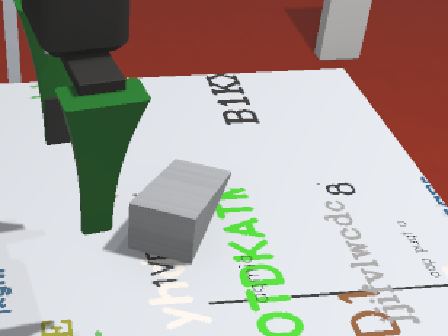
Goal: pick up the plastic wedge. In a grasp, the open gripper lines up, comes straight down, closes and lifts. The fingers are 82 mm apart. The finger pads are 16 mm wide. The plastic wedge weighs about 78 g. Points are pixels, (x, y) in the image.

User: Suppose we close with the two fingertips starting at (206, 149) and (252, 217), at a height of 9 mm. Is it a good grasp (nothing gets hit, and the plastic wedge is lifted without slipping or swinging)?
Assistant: No.
